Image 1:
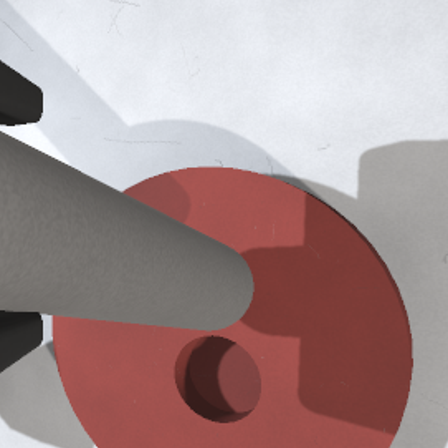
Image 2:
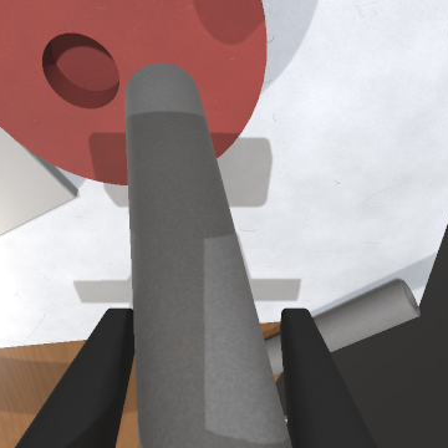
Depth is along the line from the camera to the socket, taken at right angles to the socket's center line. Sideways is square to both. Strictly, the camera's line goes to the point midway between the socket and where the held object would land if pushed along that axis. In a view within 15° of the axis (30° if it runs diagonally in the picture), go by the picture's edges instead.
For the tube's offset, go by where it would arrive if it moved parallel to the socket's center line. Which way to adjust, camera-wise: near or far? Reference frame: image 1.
Far.
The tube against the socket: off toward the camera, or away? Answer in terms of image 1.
toward the camera
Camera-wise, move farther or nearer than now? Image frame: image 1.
Farther
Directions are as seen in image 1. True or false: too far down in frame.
False
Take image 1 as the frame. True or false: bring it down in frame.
True
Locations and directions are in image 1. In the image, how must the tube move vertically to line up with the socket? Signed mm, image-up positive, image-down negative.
-25.5 mm
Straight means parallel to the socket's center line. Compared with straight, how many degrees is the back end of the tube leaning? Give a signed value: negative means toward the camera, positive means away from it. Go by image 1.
-4°
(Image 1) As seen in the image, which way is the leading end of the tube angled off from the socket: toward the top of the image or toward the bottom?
bottom
